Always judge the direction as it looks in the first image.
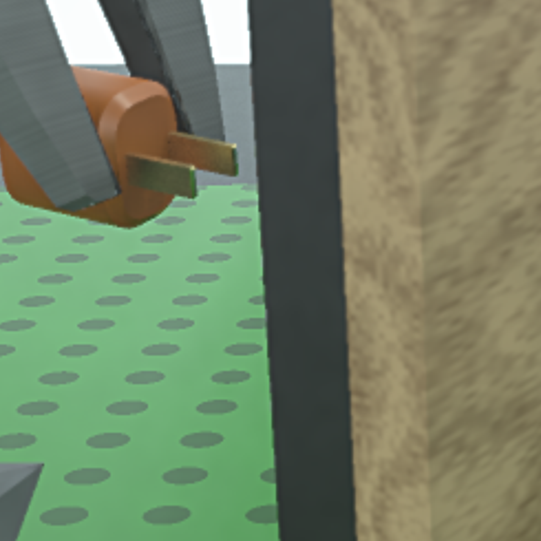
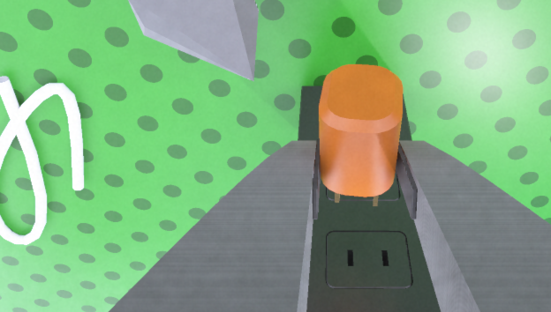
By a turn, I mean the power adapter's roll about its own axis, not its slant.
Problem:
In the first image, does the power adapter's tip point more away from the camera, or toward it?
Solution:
Toward
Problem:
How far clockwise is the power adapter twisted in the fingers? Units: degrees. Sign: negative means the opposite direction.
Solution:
-7
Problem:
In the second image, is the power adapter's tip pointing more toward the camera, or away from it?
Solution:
Away
